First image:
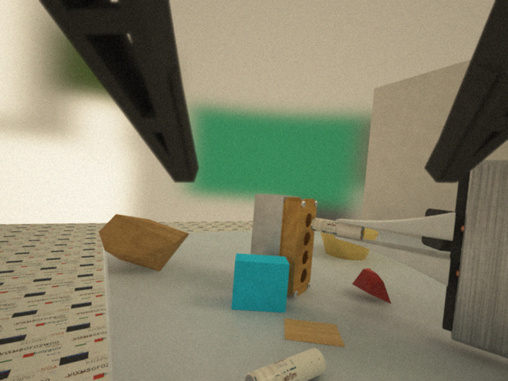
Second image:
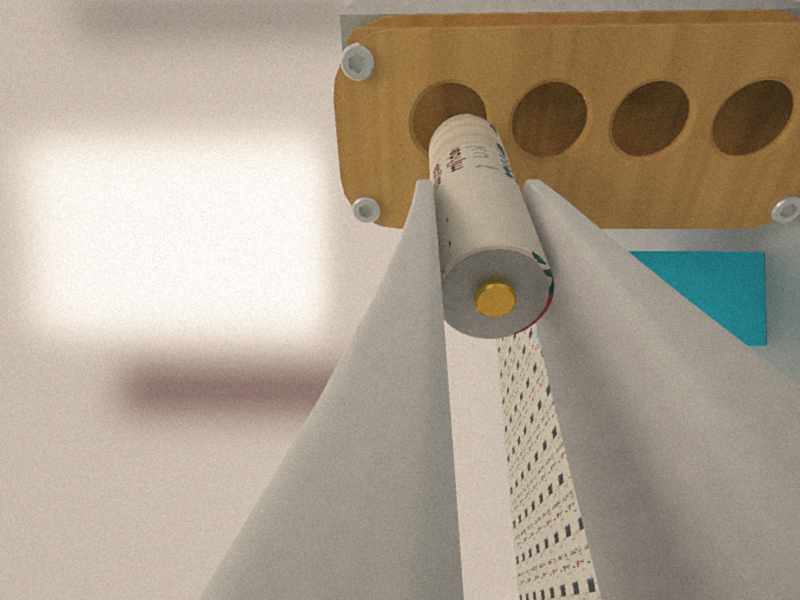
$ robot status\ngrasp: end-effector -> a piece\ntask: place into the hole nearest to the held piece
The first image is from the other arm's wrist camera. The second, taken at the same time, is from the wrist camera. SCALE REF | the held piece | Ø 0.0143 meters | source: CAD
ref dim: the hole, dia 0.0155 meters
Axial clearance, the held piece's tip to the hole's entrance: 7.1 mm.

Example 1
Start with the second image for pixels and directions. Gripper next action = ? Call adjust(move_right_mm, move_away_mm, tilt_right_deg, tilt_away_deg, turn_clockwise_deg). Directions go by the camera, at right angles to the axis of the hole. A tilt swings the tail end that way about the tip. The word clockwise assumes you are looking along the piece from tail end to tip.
adjust(-2.0, -3.7, 0, 0, 0)
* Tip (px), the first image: (313, 224)
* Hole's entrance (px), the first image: (309, 220)
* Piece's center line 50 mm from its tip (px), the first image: (362, 232)
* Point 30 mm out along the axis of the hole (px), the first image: (336, 224)
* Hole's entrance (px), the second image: (450, 123)
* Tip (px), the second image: (464, 149)
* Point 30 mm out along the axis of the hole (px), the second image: (459, 181)
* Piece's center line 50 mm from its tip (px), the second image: (494, 296)
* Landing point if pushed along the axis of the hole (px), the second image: (462, 138)
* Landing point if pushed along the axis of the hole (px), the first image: (307, 223)
